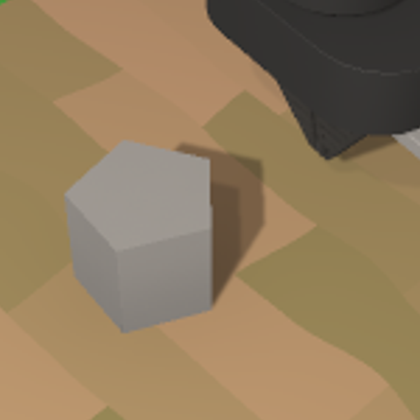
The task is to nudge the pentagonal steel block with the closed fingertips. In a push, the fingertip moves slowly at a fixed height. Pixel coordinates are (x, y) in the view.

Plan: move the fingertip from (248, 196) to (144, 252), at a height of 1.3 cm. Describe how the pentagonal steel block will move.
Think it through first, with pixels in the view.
In the view, it goes mostly left.
The center of mass is at (147, 236). Projected to the push's height, it's at (148, 250).
The push's line passes through the center of mass.
Pushing left, through the center of mass, slides it with almost no turn.
Answer: It slides along with almost no turn.
